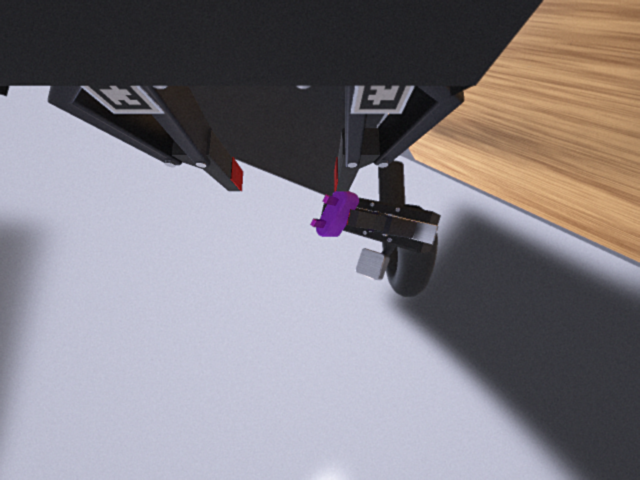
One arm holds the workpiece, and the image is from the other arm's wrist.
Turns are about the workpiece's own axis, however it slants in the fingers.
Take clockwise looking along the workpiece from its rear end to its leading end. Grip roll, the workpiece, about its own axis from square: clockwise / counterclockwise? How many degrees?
Counterclockwise, 19°
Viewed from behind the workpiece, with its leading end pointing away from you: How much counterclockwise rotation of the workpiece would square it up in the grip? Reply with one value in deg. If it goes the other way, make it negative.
-19
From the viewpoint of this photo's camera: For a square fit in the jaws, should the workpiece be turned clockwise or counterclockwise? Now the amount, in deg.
Counterclockwise, 19°
